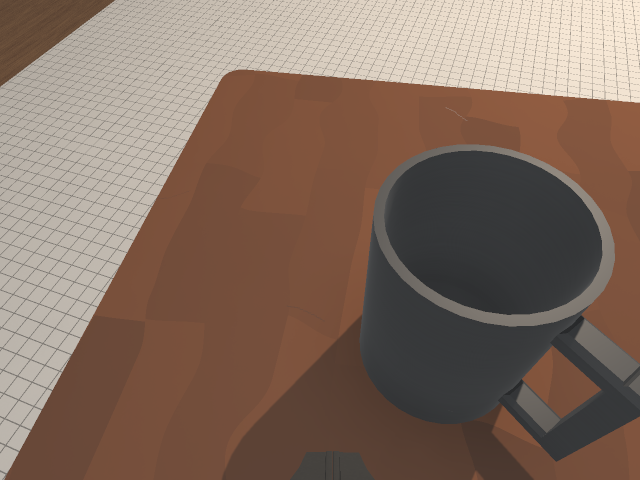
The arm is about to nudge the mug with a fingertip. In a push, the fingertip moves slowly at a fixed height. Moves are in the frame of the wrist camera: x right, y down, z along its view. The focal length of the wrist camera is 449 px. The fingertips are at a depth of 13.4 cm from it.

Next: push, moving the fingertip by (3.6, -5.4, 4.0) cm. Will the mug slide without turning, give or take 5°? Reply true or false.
false

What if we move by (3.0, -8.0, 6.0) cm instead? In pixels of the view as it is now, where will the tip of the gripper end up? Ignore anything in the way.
(397, 214)

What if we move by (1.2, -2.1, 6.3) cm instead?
(356, 351)

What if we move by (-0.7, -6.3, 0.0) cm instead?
(310, 260)
